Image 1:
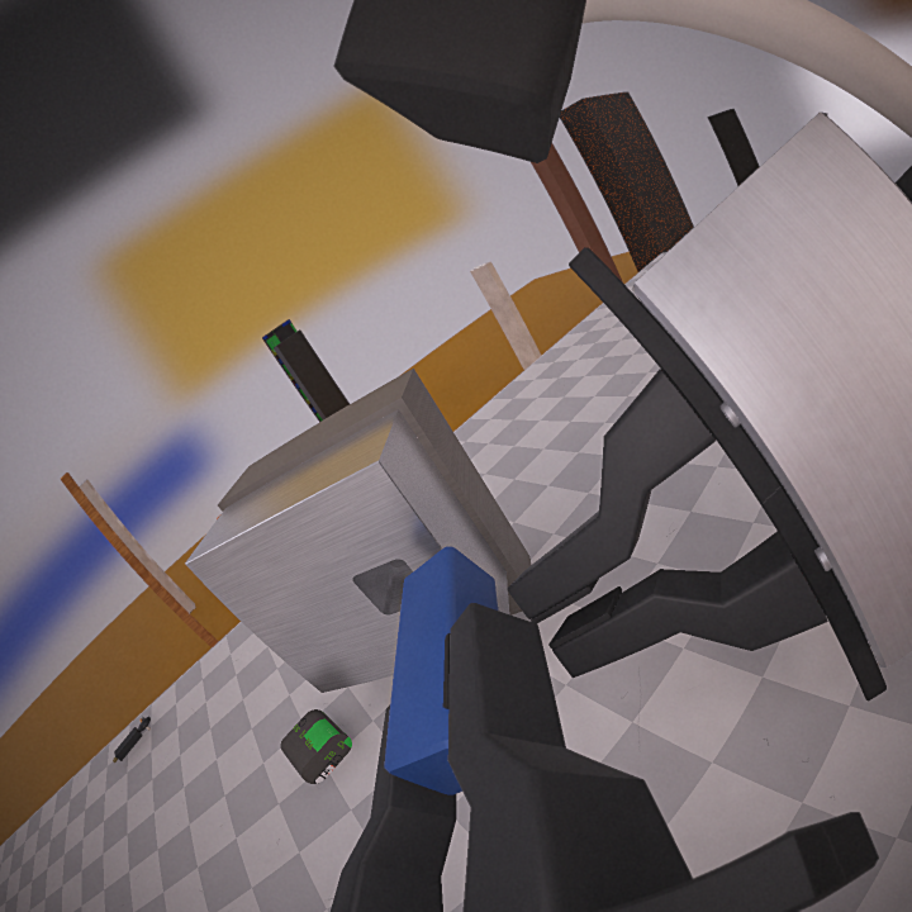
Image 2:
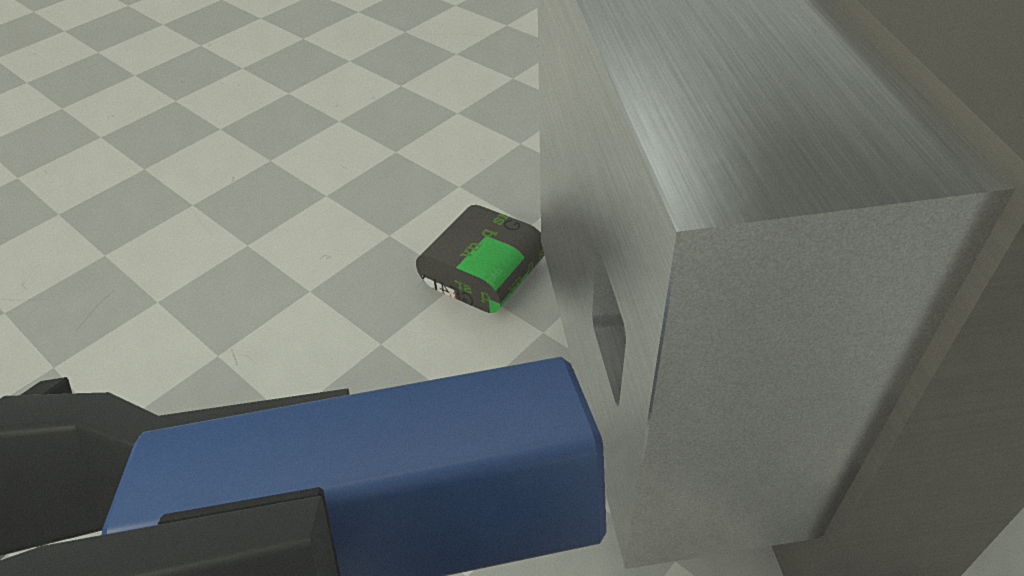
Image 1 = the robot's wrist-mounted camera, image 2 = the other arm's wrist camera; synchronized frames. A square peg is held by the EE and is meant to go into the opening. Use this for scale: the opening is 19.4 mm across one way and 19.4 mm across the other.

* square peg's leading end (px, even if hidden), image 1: (449, 579)
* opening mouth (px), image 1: (392, 588)
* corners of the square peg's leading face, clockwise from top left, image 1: (406, 579), (449, 545), (492, 579), (449, 609)
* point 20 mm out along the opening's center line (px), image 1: (382, 637)
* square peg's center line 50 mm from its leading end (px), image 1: (450, 738)
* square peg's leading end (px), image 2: (587, 445)
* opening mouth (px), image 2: (607, 326)
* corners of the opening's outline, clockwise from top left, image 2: (596, 239), (626, 332), (618, 413), (591, 322)
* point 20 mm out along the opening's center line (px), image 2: (481, 343)
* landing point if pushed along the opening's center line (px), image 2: (644, 437)
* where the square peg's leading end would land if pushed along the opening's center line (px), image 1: (450, 561)
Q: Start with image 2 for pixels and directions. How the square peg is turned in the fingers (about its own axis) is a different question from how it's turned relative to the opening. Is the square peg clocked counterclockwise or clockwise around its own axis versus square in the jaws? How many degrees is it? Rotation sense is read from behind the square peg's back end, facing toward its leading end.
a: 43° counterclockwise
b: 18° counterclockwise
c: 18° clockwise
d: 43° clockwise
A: c
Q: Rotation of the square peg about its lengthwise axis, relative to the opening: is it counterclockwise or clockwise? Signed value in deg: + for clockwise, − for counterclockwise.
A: -15
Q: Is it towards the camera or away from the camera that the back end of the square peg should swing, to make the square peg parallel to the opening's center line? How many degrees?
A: away, 2°
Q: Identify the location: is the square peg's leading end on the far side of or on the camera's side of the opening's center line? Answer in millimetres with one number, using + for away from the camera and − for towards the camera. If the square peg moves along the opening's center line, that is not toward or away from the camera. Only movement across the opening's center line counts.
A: -14
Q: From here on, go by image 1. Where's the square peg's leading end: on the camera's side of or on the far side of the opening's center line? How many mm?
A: camera's side, 15 mm
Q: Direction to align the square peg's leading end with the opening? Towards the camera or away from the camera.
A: away
